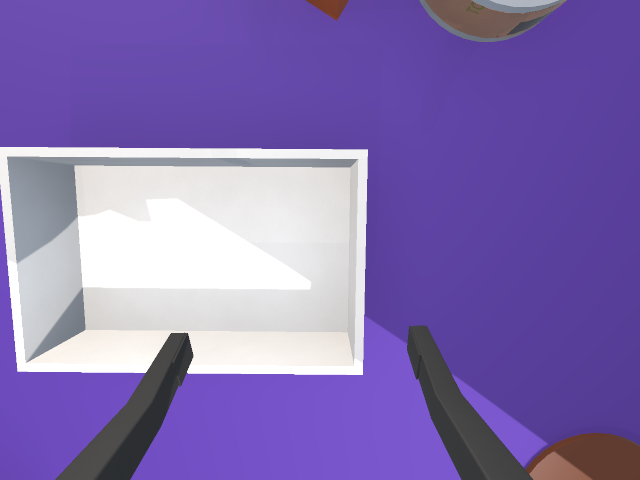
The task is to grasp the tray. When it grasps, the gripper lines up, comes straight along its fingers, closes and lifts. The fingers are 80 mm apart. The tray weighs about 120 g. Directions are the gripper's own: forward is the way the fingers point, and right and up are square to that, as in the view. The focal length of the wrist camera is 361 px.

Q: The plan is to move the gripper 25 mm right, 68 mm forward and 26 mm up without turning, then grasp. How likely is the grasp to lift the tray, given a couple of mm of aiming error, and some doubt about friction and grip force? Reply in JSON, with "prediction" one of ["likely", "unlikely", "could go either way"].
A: {"prediction": "likely"}
